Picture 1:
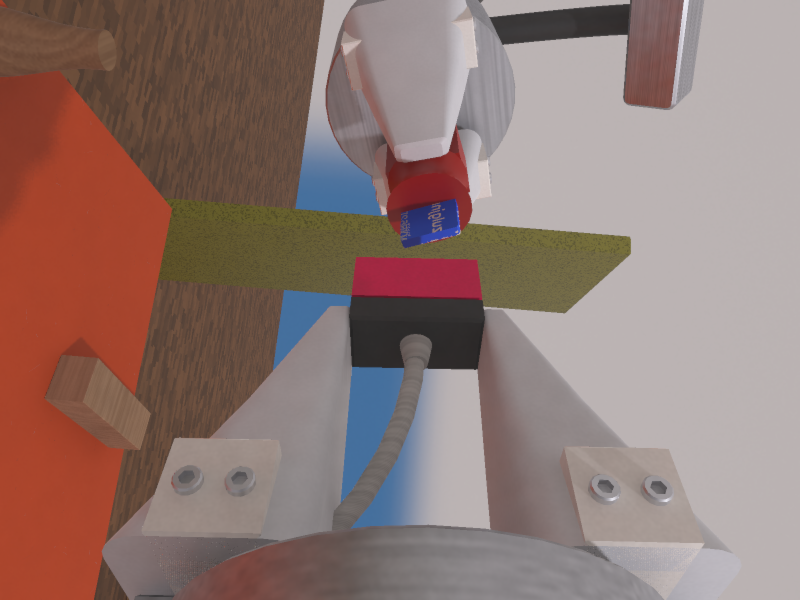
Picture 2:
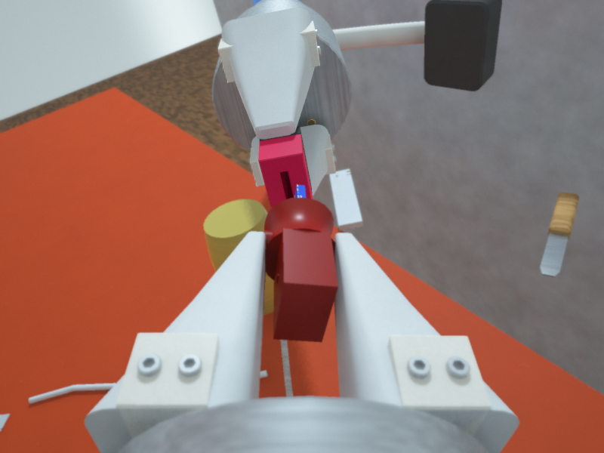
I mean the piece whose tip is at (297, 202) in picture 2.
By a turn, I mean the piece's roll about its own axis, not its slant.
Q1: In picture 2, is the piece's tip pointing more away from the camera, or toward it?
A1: away

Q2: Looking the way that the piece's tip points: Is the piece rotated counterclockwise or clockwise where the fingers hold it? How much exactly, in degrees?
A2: clockwise, 7°
